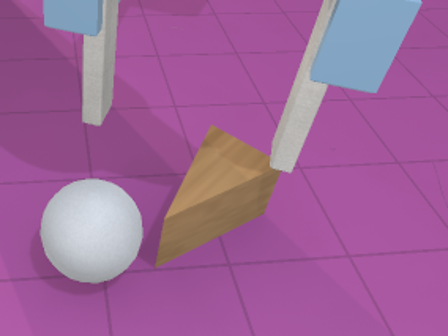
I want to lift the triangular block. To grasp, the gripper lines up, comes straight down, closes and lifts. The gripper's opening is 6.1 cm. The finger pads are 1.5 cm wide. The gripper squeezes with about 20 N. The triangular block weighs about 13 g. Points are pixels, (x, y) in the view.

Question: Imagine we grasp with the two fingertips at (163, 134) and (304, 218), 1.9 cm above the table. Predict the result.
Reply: It's held firmly, and lifts cleanly.
